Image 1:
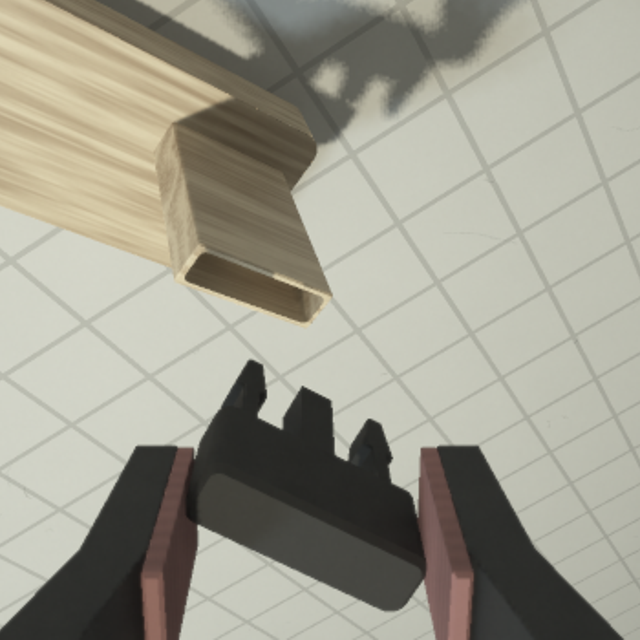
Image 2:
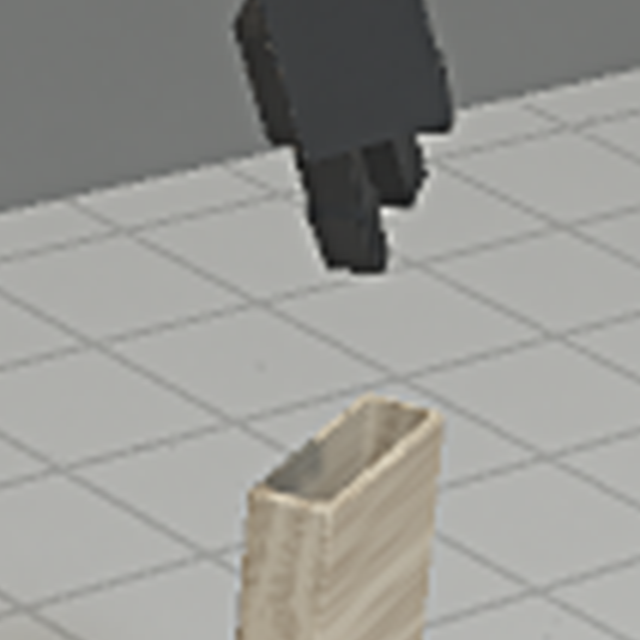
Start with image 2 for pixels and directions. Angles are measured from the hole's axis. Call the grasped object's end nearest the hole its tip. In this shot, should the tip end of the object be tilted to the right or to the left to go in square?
It should be tilted to the left.
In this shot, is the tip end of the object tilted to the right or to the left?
It's tilted to the right.
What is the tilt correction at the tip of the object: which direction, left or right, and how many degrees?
Left, 17°
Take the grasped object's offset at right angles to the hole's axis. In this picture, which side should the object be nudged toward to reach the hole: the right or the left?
It should be nudged toward the left.
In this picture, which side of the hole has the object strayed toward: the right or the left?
It has strayed toward the right.
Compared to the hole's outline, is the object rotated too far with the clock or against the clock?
against
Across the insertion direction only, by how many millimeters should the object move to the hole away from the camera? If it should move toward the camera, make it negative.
-3.9 mm
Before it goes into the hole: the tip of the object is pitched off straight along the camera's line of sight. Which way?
Away from the lens
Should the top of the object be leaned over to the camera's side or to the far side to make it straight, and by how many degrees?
To the far side, 18 degrees.
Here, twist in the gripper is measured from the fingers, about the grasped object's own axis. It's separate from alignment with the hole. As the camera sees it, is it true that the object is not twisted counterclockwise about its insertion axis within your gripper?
Yes
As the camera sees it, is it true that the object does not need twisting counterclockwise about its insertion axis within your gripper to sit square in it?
No
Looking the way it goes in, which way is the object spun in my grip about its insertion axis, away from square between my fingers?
Clockwise
